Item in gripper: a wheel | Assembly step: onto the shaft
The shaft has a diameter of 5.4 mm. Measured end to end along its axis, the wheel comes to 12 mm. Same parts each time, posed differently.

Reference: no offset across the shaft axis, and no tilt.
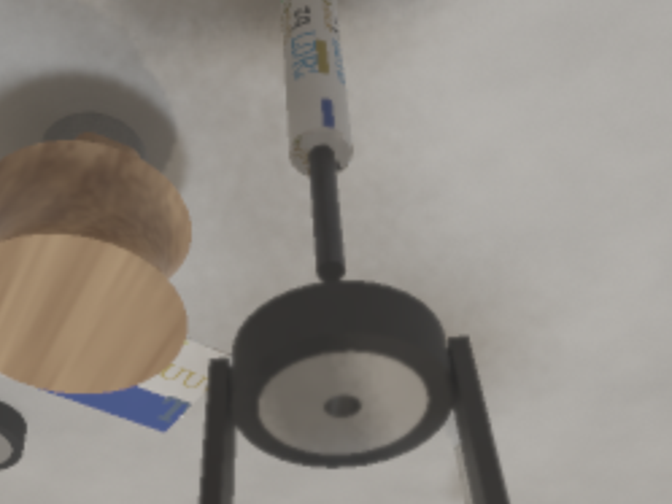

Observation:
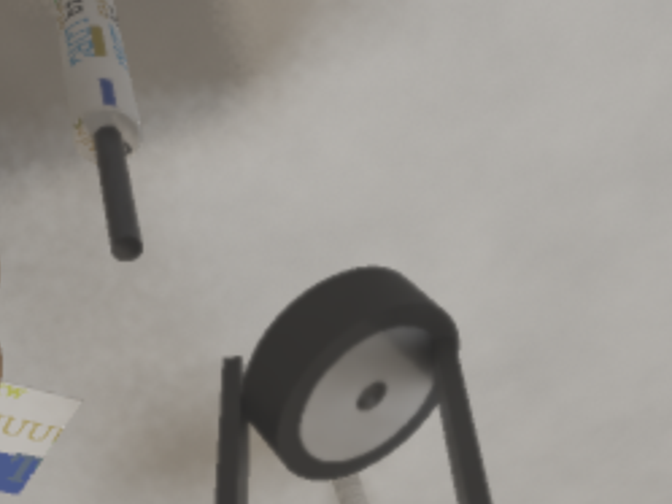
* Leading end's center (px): [331, 354]
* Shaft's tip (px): [127, 249]
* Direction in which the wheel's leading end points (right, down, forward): [-0.52, -0.58, 0.62]

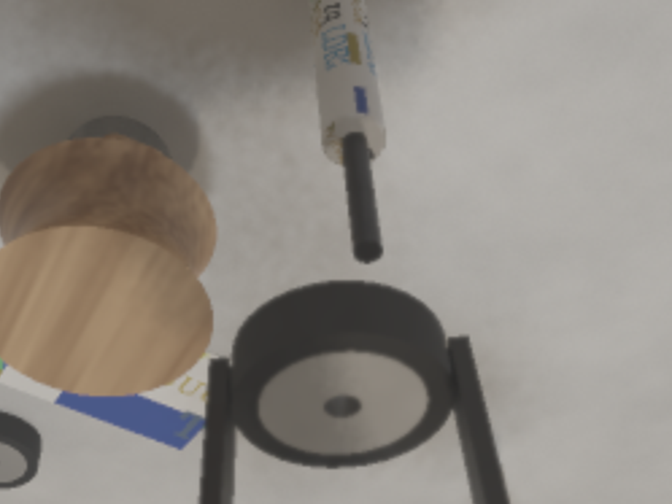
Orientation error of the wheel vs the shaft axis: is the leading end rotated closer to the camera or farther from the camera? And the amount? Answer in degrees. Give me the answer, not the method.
Closer, 3°
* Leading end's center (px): [337, 351]
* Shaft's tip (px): [368, 252]
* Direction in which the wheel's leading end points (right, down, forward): [-0.02, -0.77, 0.64]

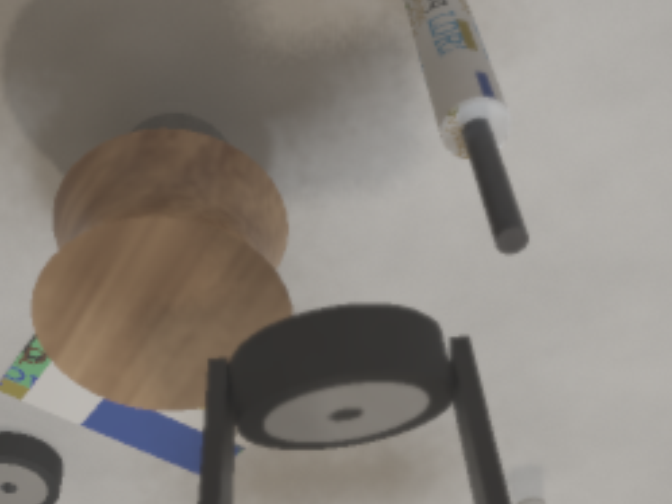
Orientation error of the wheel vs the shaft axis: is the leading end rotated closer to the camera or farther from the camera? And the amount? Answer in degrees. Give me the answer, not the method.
Closer, 23°
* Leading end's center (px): [334, 349]
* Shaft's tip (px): [512, 241]
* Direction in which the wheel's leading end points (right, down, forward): [-0.13, -0.92, 0.38]
